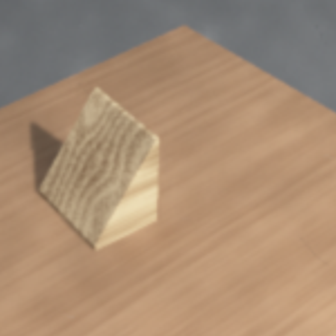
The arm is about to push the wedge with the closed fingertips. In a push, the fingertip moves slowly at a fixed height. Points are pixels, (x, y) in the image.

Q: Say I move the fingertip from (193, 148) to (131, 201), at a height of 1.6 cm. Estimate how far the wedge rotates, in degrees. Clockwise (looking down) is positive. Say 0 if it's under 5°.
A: 24
